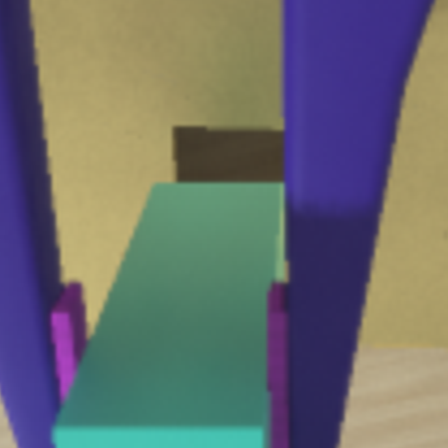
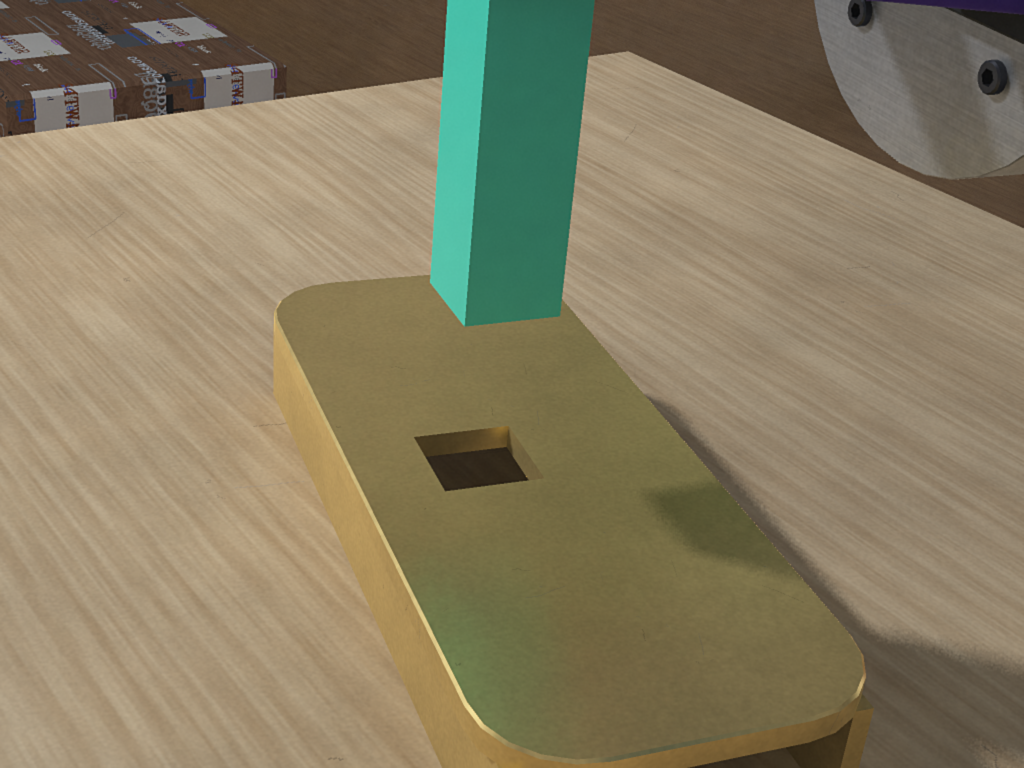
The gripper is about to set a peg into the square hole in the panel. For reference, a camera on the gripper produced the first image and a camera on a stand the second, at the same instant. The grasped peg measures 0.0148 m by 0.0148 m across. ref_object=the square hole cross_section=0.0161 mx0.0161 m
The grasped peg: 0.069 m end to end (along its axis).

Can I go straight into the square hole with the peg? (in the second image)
Yes. It's lined up and straight, so push it straight in.
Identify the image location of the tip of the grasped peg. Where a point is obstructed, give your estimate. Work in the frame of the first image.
(221, 250)
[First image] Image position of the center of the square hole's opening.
(233, 193)
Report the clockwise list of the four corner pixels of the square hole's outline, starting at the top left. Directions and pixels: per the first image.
(172, 126), (294, 130), (292, 256), (176, 253)
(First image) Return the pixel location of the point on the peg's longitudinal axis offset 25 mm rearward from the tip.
(206, 323)
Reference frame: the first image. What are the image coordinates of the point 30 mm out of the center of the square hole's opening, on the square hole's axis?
(220, 260)
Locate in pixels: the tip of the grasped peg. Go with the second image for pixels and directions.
(494, 299)
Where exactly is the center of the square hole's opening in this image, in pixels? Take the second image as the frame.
(478, 457)
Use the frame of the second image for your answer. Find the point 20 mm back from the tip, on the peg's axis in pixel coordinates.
(505, 171)
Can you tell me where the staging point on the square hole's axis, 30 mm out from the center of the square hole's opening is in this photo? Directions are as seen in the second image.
(492, 283)
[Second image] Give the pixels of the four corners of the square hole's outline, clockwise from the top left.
(413, 436), (508, 425), (544, 478), (445, 491)
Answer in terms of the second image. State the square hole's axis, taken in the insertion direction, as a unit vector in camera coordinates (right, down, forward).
[-0.08, 0.87, 0.48]
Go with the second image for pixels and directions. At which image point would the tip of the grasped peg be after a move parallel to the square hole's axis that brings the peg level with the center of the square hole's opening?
(480, 457)
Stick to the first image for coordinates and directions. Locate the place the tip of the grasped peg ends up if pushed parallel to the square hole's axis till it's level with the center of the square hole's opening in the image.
(233, 190)
